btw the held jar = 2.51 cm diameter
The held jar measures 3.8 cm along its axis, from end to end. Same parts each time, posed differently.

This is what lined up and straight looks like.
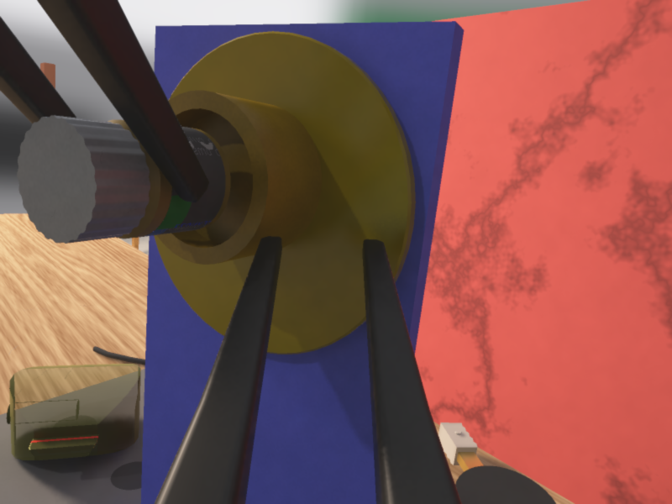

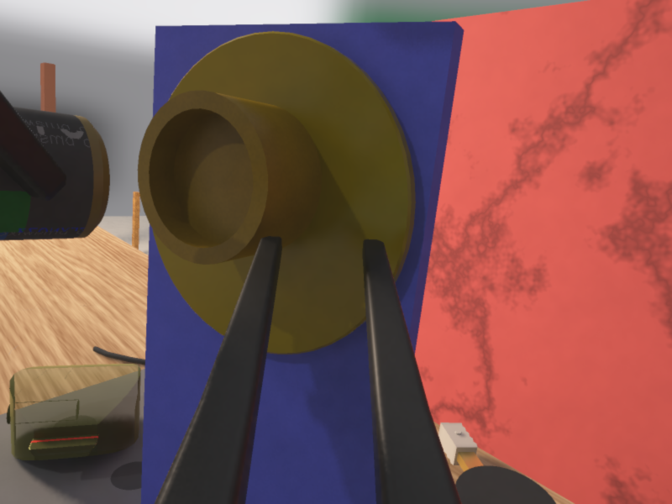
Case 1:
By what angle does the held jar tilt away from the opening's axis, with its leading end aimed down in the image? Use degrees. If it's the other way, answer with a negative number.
3
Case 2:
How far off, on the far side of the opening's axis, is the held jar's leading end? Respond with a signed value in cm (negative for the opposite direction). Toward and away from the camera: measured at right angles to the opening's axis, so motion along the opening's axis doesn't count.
0.50
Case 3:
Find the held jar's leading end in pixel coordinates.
(89, 178)

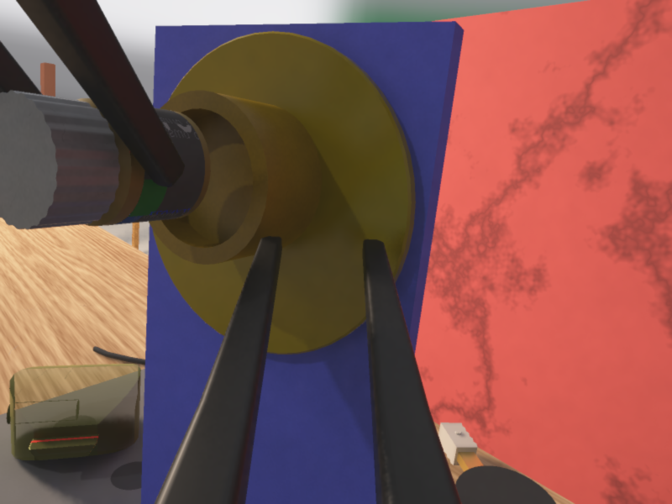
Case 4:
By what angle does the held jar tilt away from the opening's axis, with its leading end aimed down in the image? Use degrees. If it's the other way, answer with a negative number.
0
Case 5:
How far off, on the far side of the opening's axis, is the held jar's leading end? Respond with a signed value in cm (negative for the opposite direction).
-0.03
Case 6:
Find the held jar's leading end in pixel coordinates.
(176, 165)

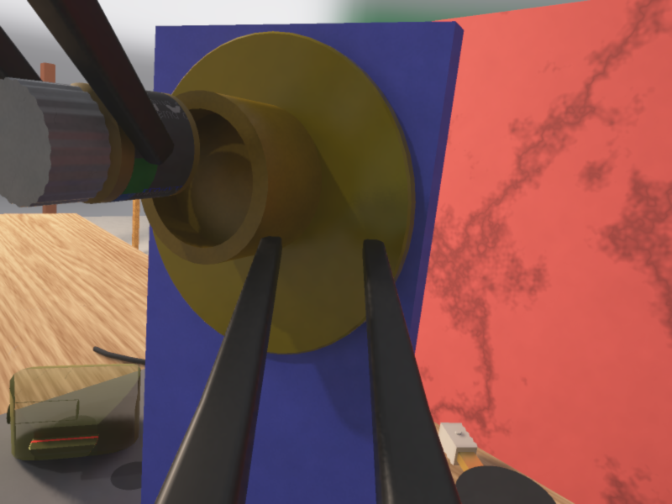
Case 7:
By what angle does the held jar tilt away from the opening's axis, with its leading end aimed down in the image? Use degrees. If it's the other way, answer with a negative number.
-3
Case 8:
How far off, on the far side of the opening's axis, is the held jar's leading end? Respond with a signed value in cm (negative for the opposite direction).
0.65
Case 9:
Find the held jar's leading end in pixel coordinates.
(169, 145)

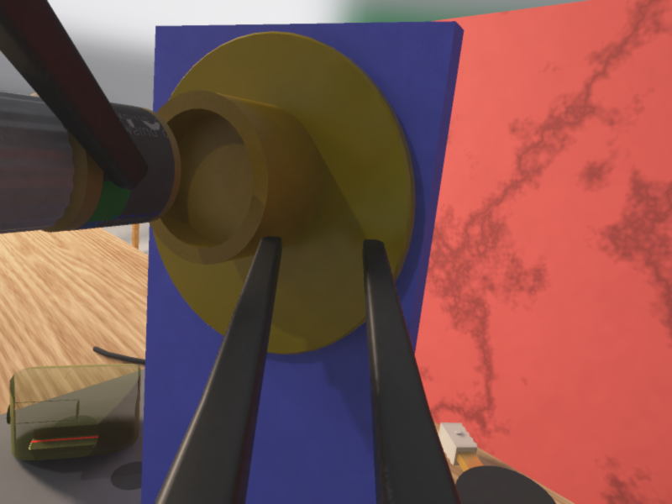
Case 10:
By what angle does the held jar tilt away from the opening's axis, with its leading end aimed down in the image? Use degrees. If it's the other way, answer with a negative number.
0
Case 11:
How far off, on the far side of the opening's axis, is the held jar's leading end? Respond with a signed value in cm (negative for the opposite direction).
-0.06
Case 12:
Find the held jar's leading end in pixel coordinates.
(146, 166)

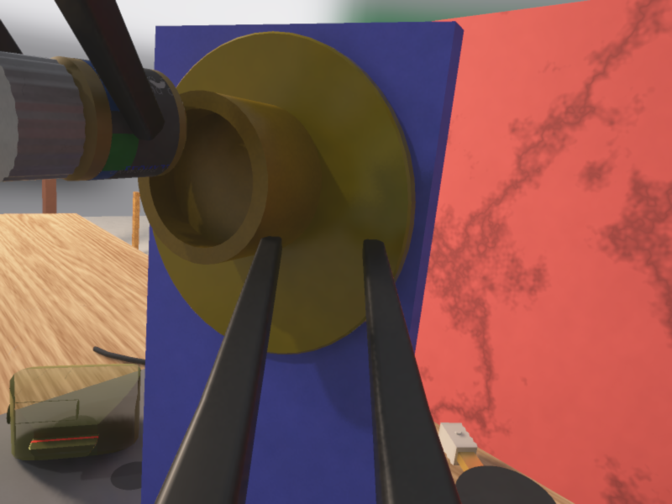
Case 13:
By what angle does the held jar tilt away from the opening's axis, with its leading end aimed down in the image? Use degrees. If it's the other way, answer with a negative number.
-3
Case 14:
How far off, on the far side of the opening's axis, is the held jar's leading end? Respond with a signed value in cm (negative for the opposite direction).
0.74
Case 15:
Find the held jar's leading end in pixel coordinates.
(158, 124)

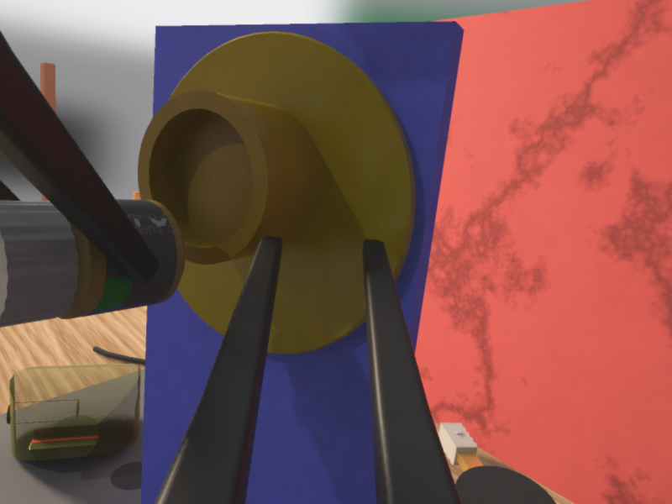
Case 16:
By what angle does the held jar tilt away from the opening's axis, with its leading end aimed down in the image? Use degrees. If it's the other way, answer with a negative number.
4
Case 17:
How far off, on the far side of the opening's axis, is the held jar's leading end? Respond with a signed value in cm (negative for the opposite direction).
0.58
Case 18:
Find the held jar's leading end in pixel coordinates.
(158, 251)

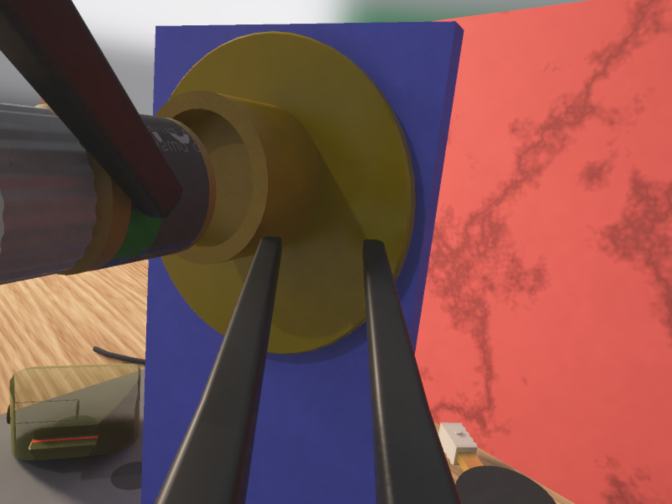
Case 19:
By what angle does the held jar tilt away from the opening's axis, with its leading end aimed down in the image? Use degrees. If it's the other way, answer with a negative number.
-1
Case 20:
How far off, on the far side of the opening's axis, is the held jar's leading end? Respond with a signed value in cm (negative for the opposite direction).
-1.89
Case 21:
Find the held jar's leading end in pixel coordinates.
(170, 186)
